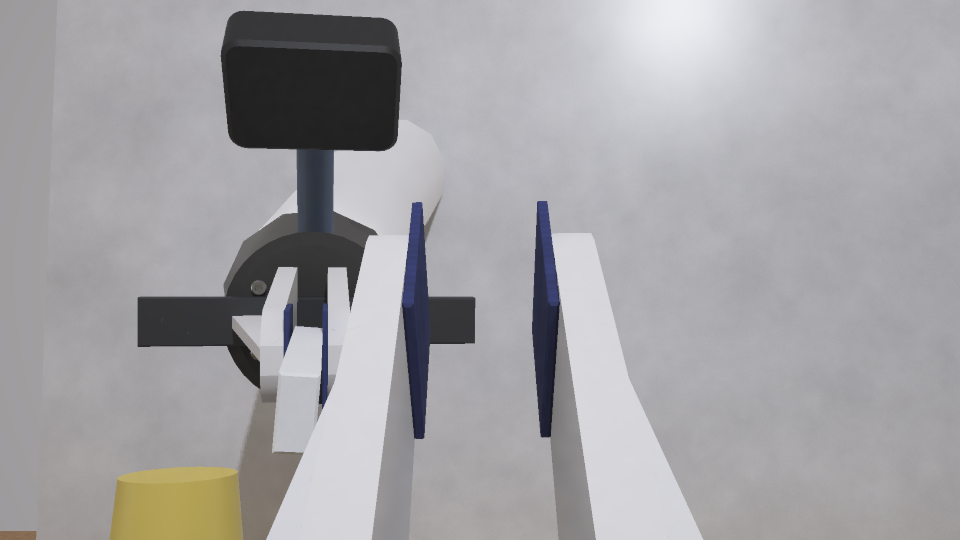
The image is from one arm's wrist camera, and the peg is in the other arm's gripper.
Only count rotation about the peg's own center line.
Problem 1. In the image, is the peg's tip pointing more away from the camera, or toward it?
Toward

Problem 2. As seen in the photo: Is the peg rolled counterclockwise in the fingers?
No

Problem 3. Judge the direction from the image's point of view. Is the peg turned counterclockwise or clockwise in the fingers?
Clockwise

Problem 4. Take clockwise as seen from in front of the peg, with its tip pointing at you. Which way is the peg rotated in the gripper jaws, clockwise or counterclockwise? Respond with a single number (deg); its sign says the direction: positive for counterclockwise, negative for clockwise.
-5
